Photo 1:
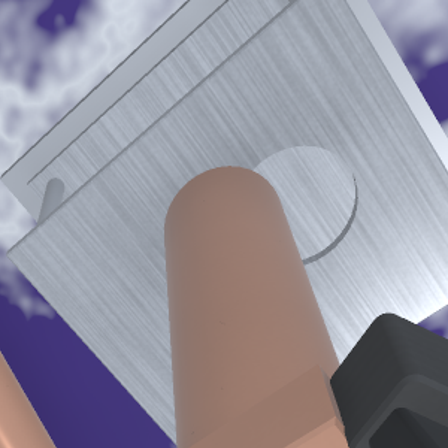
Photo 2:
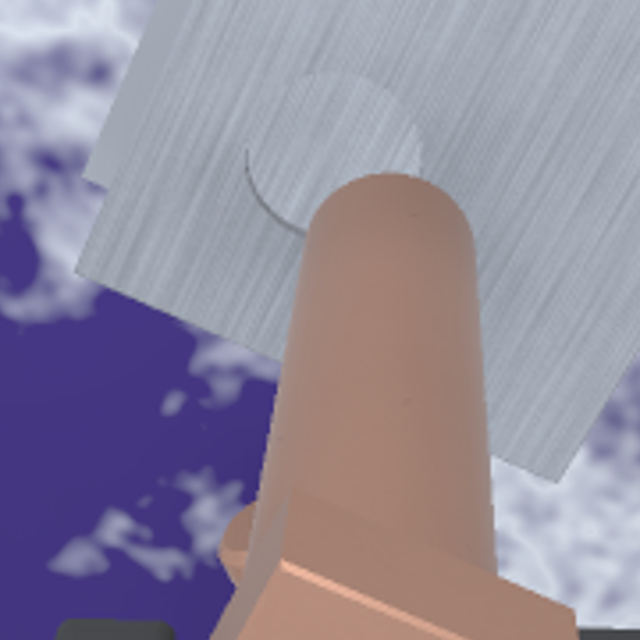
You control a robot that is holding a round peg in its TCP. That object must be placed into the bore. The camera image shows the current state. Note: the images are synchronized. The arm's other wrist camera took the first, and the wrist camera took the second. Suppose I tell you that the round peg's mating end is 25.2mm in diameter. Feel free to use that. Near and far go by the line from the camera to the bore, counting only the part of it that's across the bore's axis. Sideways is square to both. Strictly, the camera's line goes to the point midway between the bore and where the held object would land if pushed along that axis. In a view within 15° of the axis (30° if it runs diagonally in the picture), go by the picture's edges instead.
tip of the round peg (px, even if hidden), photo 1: [222, 224]
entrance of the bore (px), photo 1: [294, 209]
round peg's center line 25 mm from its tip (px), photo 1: [231, 267]
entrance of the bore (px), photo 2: [333, 159]
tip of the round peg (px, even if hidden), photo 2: [389, 250]
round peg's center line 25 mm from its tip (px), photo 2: [386, 317]
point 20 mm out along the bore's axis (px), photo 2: [329, 205]
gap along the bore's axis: 2.5 mm
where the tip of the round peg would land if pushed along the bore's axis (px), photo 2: [389, 244]
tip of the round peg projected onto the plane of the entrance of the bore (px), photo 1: [221, 220]
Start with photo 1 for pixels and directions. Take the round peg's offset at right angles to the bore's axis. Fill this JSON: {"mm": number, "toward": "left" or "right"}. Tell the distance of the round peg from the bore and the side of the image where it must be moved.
{"mm": 15.1, "toward": "right"}
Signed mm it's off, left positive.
15.1 mm
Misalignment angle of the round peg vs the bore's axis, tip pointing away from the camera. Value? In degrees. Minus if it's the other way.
1
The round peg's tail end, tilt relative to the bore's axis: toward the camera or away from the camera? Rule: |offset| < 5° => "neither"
neither
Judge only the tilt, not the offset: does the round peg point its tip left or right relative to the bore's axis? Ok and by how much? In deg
1° left
